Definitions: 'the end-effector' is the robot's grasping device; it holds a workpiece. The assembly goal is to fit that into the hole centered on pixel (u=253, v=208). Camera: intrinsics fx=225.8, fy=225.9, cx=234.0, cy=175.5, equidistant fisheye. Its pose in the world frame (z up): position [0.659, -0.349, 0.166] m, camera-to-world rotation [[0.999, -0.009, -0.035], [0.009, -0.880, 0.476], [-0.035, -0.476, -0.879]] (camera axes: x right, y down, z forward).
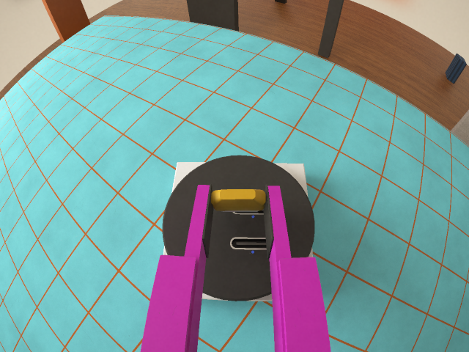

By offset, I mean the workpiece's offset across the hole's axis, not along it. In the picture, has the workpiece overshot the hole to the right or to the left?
It has overshot to the left.
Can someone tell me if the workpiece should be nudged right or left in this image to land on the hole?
It should be nudged right.
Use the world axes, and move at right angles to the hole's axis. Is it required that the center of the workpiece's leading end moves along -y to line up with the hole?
no
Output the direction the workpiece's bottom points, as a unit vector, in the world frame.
[0.04, 0.05, -1.00]
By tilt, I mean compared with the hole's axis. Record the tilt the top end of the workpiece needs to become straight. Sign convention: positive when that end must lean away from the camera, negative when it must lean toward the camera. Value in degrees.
3°
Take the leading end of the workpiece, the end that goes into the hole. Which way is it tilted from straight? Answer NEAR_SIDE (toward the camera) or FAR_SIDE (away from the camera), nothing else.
FAR_SIDE
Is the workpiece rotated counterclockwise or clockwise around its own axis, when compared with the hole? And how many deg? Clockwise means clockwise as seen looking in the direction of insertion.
1° counterclockwise
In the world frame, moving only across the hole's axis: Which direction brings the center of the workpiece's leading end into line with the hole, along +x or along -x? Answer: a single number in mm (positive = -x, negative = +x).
-9.7
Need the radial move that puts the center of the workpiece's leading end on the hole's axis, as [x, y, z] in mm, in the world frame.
[9.7, 2.1, 0.0]
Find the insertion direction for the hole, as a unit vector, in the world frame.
[0.00, 0.00, -1.00]
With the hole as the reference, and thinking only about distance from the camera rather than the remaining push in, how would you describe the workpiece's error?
Closer to the camera than the target
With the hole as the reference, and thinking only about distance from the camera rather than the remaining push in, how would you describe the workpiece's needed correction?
Further from the camera
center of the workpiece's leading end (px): (239, 207)
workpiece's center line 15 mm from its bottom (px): (238, 200)
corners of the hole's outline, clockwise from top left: (233, 204), (272, 204), (273, 213), (233, 212)
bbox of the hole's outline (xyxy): [233, 204, 273, 213]
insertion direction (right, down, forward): [0.03, 0.48, 0.88]
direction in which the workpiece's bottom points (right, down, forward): [0.07, 0.43, 0.90]
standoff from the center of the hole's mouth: 8.6 mm
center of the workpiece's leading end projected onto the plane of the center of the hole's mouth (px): (239, 211)
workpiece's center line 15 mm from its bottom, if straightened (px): (239, 199)
